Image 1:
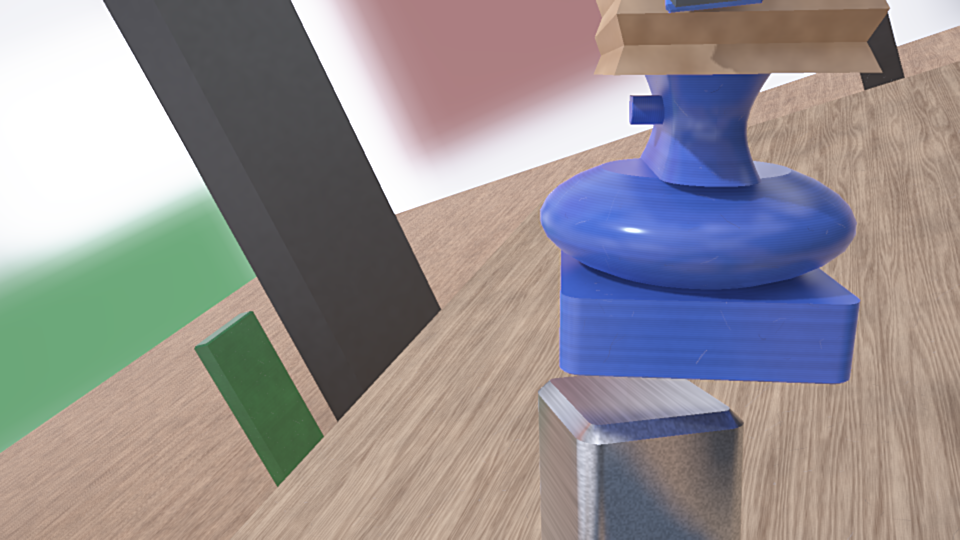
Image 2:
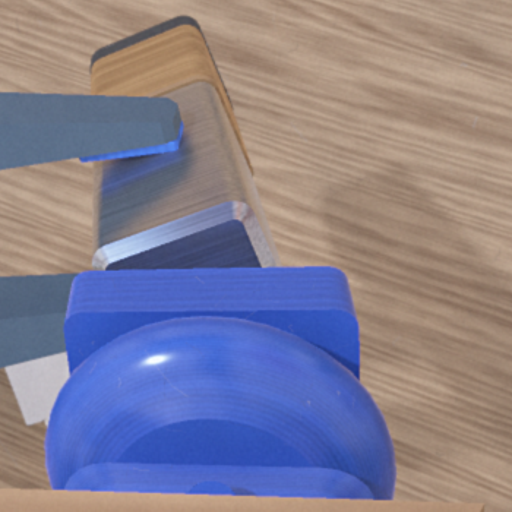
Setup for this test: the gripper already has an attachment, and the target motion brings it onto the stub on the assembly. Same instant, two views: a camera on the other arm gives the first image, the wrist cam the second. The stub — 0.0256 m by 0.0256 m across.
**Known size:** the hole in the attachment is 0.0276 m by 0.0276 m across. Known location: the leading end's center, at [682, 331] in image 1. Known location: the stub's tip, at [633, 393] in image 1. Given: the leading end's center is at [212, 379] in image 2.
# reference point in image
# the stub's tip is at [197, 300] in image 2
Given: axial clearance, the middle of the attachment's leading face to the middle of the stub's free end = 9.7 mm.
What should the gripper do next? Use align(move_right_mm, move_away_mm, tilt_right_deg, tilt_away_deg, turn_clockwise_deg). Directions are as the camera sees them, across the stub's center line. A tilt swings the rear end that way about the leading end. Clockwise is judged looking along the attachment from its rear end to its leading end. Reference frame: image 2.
align(-0.3, -7.5, 5, -2, -18)

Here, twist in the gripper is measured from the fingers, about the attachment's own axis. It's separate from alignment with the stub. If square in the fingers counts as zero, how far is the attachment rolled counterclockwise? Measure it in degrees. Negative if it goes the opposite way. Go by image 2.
8

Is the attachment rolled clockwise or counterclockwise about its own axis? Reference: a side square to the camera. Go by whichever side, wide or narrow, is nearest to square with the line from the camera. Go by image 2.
Counterclockwise
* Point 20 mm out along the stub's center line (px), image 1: [633, 267]
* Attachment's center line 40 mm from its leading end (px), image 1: [699, 62]
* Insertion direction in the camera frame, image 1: [0.04, 0.98, 0.17]
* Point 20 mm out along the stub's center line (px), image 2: [210, 377]
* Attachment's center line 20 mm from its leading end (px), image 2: [214, 475]
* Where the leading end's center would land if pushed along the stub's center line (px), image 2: [206, 342]
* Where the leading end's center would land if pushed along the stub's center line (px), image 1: [681, 391]

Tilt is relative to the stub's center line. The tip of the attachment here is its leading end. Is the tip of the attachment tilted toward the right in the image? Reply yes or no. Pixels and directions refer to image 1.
no
